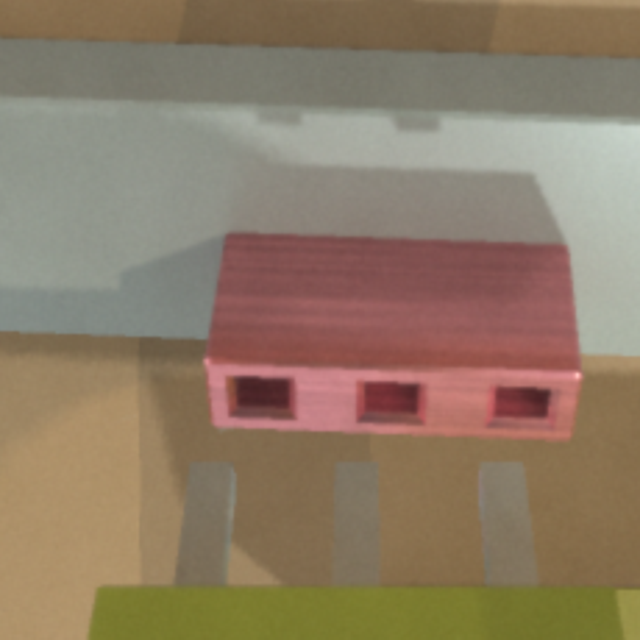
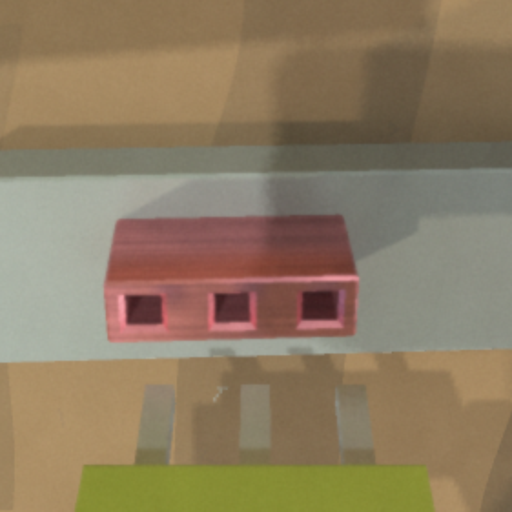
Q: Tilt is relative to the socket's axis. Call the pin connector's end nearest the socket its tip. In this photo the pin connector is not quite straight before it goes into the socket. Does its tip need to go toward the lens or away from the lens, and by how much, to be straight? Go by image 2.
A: Away from the lens, 6°
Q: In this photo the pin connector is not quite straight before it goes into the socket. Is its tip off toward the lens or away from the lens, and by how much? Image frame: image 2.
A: Toward the lens, 6°
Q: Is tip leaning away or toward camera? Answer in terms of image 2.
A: toward
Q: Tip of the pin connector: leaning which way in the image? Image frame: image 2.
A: Right
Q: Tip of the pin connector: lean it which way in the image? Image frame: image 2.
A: Left
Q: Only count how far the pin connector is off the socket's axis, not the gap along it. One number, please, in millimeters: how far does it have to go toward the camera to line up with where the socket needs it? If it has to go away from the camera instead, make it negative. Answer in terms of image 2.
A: +4.6 mm
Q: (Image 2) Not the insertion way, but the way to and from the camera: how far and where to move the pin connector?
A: 4.6 mm closer to the camera
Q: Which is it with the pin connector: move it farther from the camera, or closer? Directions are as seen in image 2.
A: Move it closer to the camera, 4.6 mm.
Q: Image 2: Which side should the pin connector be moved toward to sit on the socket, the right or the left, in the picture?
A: left
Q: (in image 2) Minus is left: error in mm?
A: 2.6 mm
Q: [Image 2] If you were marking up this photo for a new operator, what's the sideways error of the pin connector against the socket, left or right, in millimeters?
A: Right, 2.6 mm
